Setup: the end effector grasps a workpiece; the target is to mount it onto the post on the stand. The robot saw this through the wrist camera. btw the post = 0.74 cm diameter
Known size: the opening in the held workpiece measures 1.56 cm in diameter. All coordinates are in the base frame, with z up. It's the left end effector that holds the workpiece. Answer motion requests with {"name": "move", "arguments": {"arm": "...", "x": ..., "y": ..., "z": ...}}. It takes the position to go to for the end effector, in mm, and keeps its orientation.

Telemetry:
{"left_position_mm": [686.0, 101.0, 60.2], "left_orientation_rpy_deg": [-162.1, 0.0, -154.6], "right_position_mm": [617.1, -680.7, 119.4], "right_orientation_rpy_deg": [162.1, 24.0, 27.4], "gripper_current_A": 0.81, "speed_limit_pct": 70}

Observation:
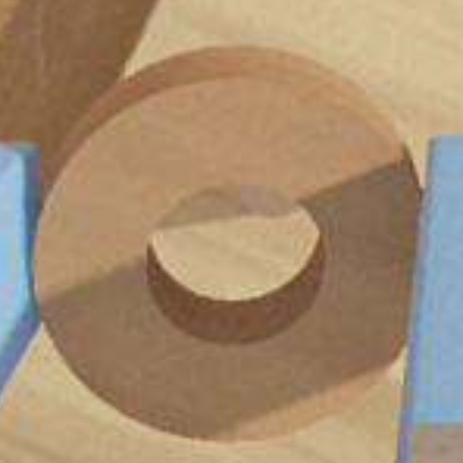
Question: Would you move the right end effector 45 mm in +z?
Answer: {"name": "move", "arguments": {"arm": "right", "x": 617.1, "y": -680.7, "z": 164.4}}
